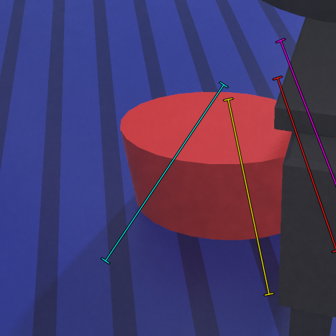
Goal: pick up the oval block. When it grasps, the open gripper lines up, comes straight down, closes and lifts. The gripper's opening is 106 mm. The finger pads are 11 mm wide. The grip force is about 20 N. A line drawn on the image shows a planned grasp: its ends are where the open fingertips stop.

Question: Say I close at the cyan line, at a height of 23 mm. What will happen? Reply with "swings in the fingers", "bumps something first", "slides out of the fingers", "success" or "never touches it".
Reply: success
